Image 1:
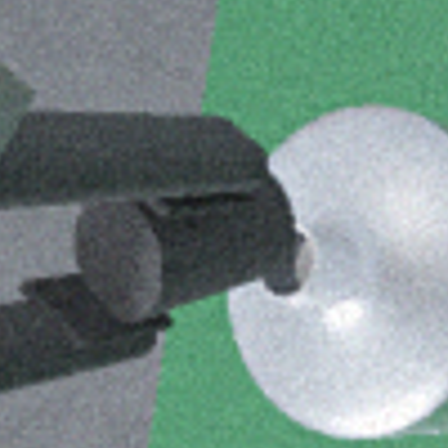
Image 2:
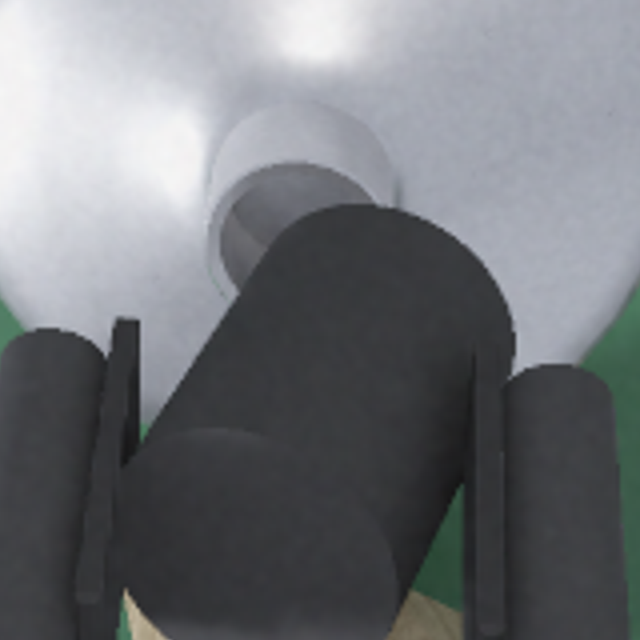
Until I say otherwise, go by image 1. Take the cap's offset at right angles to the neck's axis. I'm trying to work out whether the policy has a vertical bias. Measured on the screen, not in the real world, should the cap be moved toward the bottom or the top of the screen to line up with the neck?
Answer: Bottom
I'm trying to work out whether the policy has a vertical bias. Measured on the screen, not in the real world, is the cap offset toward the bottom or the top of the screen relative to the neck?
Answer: Top
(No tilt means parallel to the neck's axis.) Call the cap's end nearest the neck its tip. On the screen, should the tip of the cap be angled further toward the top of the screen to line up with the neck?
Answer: No
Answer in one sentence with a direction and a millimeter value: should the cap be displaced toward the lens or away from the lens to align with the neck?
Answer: It should be displaced 2.4 mm away from the lens.
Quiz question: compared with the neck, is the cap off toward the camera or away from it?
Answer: Toward it
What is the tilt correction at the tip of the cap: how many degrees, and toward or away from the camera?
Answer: 3° away from the camera
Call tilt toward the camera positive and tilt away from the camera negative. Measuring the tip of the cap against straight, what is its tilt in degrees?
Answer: +3°
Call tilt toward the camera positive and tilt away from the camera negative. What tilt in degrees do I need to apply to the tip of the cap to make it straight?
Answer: -3°
